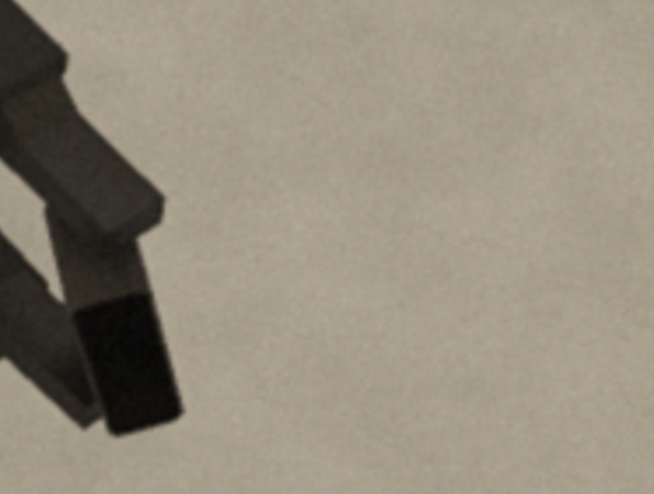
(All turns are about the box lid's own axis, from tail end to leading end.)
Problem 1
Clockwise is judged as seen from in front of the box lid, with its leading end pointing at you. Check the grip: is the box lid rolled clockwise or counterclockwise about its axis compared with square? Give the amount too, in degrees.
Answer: 16° counterclockwise
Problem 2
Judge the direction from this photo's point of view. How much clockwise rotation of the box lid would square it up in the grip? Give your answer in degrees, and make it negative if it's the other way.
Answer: 16
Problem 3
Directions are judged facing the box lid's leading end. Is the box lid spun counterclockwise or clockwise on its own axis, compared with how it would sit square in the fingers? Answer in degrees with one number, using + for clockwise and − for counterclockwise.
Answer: -16
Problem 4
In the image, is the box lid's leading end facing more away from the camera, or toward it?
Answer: Toward
